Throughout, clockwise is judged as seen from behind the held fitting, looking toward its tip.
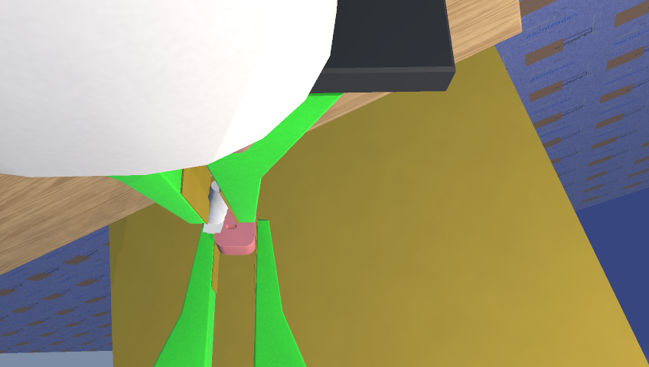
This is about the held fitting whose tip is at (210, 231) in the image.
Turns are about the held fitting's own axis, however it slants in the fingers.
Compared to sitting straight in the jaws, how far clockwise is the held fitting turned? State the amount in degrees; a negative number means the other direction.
0
